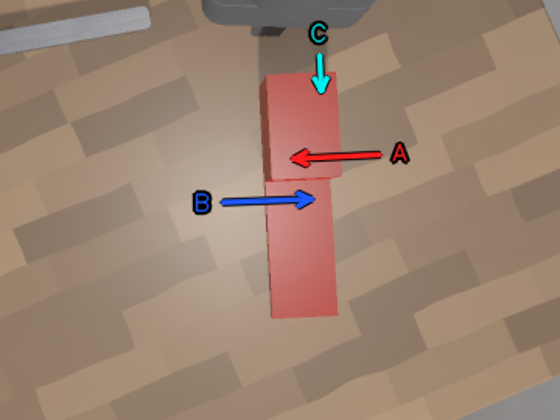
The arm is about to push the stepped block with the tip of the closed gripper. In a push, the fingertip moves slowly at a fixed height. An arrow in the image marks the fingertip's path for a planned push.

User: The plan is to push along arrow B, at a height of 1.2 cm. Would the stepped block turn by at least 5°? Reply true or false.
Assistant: true
